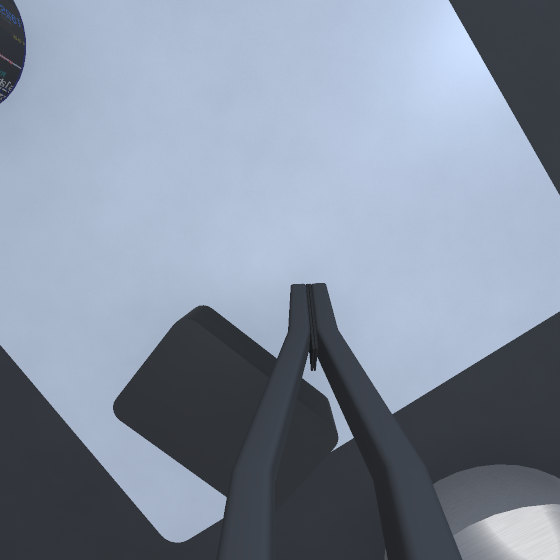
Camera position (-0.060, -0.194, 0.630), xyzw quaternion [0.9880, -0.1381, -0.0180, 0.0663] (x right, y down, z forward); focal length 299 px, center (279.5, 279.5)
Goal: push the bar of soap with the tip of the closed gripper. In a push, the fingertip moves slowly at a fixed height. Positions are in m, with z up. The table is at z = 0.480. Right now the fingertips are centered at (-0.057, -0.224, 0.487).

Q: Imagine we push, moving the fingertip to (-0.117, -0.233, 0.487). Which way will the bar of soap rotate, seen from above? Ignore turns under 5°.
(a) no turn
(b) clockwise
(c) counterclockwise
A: c

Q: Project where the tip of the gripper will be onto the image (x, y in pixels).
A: (197, 344)

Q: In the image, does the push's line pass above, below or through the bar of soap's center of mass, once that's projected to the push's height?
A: Above it

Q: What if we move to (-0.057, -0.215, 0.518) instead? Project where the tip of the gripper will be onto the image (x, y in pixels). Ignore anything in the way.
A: (307, 289)
